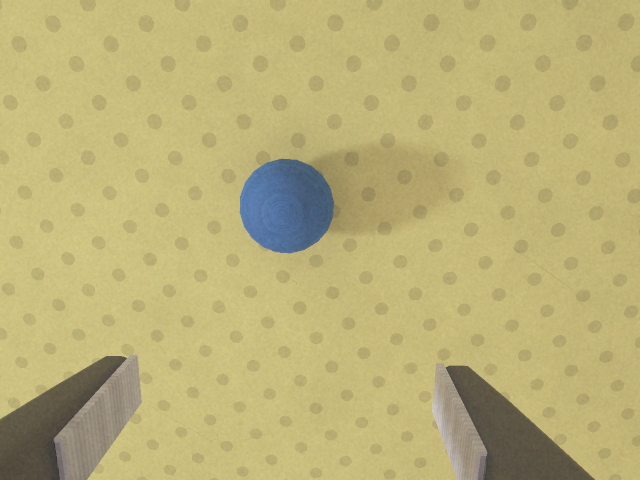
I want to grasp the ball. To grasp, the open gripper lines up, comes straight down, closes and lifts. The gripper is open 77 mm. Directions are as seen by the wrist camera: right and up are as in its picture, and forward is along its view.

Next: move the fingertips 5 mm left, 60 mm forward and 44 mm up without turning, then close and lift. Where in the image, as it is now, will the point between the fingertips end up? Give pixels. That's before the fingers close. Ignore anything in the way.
(284, 224)

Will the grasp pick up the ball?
No
